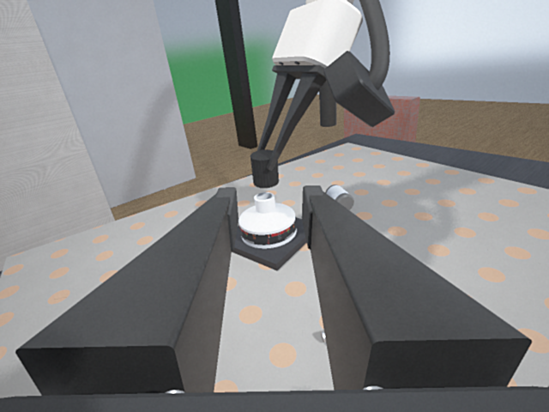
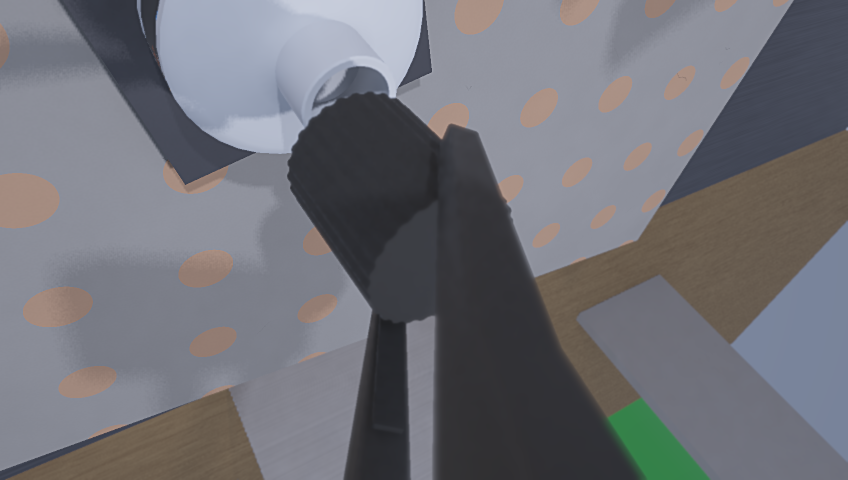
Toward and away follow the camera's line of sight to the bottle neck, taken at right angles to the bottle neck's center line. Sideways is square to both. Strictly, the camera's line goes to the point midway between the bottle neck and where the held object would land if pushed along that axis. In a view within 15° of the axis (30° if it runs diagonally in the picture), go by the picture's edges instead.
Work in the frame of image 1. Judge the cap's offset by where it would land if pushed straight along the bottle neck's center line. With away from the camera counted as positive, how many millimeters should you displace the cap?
-4.4 mm
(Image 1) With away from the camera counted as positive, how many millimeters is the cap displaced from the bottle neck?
4.4 mm
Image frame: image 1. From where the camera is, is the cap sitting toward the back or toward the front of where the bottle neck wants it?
back
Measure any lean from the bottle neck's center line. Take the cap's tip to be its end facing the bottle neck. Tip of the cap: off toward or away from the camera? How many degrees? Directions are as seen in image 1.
Away, 5°
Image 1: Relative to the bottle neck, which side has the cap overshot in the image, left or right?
Right
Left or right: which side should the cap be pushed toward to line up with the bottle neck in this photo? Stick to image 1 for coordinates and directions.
left
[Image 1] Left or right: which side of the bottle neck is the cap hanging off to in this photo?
right
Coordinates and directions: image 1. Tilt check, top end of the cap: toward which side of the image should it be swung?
Left
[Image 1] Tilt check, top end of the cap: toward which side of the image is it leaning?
Right
